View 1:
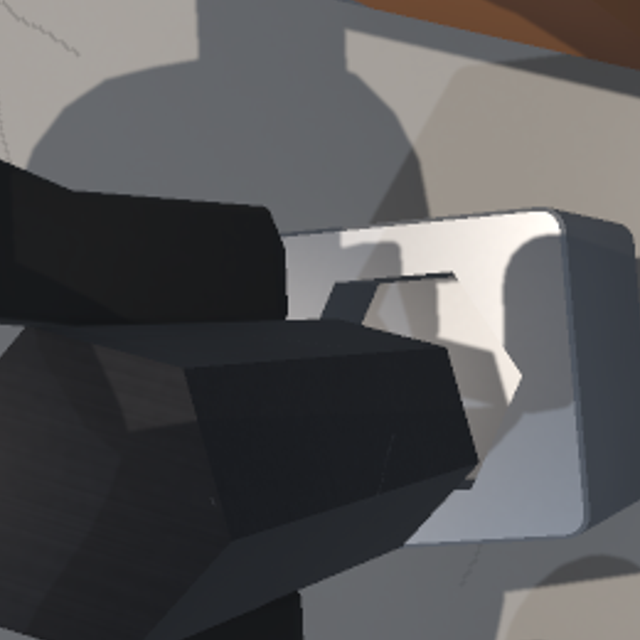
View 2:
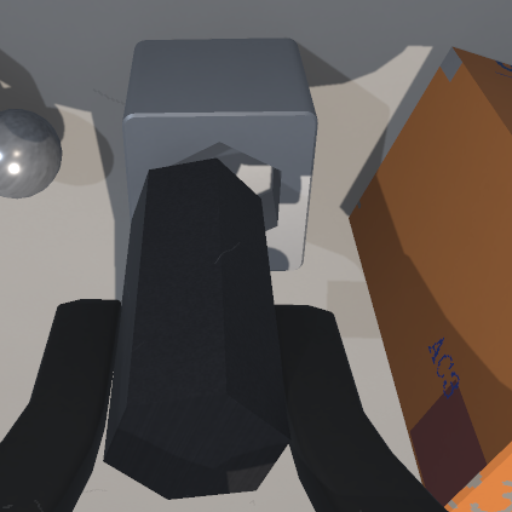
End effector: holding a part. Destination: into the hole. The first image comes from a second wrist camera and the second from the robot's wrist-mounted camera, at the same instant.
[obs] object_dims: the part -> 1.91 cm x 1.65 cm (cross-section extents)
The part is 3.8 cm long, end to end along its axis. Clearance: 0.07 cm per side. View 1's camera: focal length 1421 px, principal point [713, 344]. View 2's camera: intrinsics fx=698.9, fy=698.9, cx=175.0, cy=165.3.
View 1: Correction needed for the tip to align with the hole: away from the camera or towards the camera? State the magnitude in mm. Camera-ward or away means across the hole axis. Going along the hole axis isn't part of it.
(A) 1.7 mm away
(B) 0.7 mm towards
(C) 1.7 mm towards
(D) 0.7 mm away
C
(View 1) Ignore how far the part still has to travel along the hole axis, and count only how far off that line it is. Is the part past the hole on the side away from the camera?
Yes
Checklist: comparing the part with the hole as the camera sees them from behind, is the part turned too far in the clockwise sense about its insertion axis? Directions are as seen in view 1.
Yes
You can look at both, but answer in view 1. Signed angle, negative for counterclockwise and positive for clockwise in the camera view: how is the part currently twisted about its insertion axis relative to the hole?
18.4°
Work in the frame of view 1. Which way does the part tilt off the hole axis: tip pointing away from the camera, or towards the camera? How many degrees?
0.0 deg
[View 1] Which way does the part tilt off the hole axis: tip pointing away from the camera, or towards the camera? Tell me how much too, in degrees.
0.0 deg
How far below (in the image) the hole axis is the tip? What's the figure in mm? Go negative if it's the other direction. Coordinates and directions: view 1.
3.3
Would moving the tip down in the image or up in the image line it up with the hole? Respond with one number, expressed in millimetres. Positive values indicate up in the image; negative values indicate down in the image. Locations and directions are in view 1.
3.3
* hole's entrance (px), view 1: [402, 385]
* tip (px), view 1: [369, 432]
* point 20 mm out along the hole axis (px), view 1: [286, 401]
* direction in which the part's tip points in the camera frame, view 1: [0.18, -0.03, 0.98]
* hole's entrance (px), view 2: [218, 199]
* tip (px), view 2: [195, 209]
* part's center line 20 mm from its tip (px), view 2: [195, 314]
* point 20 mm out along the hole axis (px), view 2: [223, 298]
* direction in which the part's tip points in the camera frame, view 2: [0.02, -0.58, 0.81]
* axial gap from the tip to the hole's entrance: 4.0 mm
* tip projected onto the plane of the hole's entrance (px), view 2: [195, 192]
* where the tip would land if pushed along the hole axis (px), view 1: [390, 428]
